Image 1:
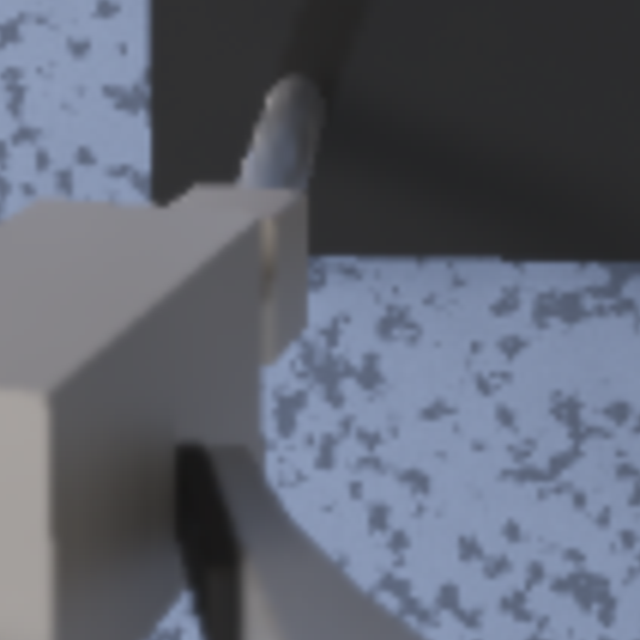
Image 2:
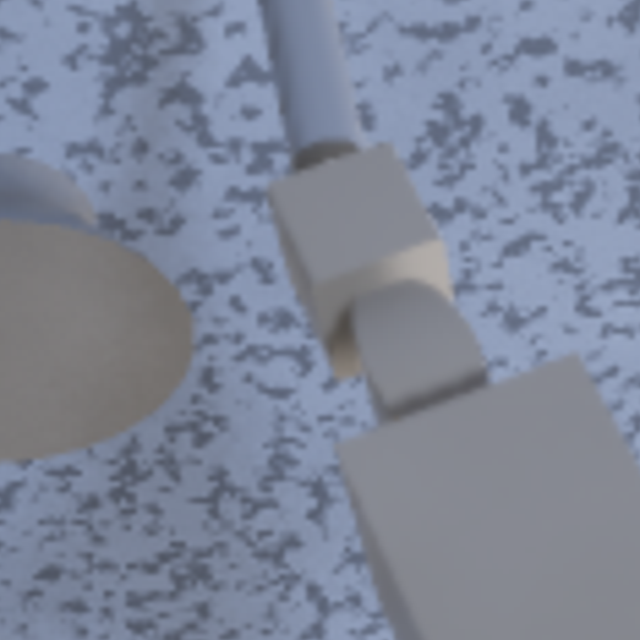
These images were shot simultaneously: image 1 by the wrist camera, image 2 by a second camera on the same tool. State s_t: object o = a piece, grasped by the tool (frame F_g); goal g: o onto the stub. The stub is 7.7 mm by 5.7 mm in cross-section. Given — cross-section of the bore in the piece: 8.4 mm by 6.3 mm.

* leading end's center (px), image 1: [250, 257]
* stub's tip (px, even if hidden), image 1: [253, 249]
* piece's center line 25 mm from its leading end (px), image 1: [155, 342]
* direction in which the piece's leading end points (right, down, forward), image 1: [0.39, -0.21, 0.90]
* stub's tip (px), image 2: [332, 175]
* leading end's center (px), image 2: [338, 212]
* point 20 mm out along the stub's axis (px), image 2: [377, 389]
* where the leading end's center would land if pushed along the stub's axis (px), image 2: [331, 177]
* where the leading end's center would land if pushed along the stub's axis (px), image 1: [254, 246]
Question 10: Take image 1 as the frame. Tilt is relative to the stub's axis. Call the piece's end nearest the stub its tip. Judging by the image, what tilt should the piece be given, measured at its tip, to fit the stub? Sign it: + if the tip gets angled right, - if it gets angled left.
-11.2°
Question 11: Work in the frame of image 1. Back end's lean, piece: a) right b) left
b
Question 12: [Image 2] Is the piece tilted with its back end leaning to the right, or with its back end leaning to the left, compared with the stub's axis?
right
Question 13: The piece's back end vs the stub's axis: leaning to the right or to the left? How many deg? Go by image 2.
11.3° right
